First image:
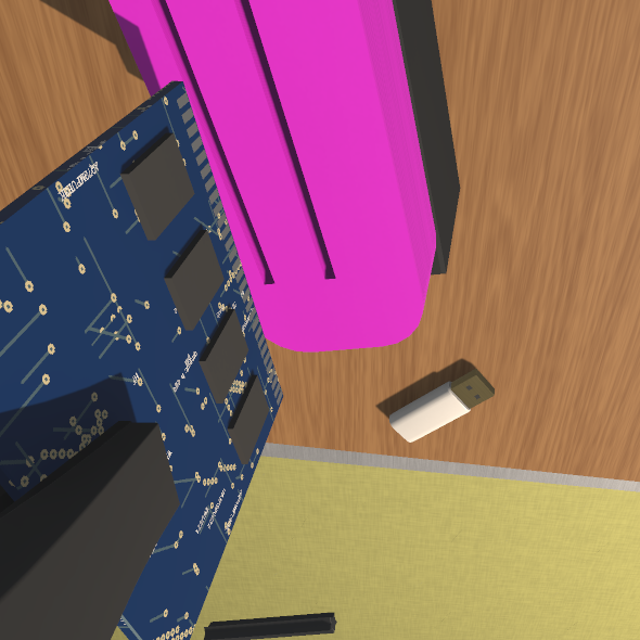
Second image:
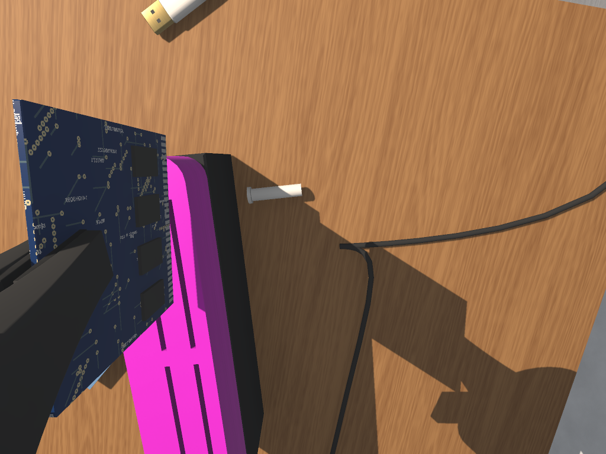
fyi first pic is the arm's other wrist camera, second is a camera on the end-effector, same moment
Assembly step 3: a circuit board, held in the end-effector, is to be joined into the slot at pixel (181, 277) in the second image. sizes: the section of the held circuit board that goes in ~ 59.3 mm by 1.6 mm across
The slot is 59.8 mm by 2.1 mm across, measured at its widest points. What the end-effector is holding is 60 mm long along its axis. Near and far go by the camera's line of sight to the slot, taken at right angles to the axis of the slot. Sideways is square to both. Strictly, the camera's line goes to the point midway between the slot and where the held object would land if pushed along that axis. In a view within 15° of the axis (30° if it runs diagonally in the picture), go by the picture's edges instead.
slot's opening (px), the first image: (204, 116)
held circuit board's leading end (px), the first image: (238, 266)
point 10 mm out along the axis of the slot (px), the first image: (178, 137)
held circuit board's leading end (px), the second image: (167, 222)
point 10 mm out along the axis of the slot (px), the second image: (171, 286)
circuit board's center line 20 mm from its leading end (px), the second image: (140, 232)
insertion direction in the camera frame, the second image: [0.00, -0.19, 0.98]
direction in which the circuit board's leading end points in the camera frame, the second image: [0.02, -0.16, 0.99]
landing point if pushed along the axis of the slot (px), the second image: (174, 218)
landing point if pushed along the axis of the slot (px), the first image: (250, 249)
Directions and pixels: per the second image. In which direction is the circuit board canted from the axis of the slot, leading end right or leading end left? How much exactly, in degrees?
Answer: 1° right
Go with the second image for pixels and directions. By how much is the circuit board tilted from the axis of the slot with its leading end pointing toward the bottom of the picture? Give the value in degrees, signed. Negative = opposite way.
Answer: 2
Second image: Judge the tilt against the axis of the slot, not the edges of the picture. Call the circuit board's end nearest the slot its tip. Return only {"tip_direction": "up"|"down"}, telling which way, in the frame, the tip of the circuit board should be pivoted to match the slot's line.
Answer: {"tip_direction": "up"}
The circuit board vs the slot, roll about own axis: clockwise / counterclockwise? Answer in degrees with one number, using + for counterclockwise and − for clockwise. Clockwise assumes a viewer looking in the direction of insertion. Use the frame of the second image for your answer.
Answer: -6
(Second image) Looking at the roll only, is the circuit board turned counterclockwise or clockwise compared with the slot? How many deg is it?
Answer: 6° clockwise
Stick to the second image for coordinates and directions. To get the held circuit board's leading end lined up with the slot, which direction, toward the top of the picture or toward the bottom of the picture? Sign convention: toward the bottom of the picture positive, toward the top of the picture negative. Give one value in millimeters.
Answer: 22.6
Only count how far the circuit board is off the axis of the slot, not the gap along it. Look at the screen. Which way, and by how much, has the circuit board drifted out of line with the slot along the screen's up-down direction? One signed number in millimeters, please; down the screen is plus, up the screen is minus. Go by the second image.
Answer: -22.6 mm
